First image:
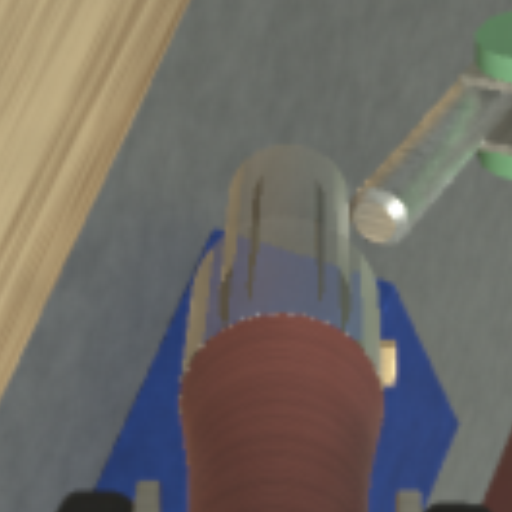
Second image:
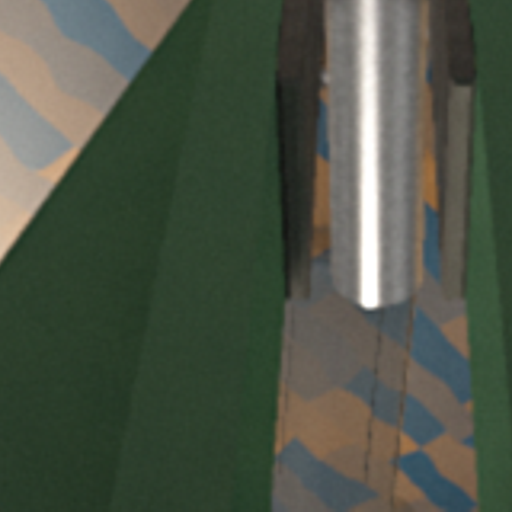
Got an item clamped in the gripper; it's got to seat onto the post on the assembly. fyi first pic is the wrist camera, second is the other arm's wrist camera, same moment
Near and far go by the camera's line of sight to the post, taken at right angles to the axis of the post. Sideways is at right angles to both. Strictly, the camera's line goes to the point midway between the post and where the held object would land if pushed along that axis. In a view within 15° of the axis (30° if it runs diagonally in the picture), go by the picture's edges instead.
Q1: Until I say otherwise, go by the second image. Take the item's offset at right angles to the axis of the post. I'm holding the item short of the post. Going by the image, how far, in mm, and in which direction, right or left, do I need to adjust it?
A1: 2.5 mm, right
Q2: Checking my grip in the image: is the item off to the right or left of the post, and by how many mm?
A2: Left, 2.5 mm
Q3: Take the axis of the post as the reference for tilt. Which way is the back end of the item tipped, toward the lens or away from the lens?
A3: Toward the lens
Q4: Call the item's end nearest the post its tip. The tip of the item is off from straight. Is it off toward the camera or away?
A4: away
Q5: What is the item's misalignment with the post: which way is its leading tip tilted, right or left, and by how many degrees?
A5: Right, 6 degrees
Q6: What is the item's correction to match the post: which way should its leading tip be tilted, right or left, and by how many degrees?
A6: Left, 6 degrees
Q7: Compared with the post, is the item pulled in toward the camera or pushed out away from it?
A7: Pushed out
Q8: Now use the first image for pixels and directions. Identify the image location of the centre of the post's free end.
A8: (374, 221)
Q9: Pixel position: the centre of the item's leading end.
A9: (288, 198)
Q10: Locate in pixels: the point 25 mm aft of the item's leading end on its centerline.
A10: (284, 307)
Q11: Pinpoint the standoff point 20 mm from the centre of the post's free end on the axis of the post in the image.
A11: (288, 320)
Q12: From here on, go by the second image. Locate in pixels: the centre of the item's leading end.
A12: (344, 243)
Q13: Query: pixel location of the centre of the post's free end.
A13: (377, 285)
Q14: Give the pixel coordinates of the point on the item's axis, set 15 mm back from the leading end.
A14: (328, 415)
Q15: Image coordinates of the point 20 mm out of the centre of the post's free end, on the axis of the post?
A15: (377, 462)
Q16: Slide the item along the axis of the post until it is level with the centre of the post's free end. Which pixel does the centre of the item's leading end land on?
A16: (343, 217)
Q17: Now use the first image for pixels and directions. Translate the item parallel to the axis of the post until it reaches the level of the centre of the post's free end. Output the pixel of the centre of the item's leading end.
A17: (299, 186)
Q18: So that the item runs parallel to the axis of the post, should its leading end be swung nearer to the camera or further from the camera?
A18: Nearer
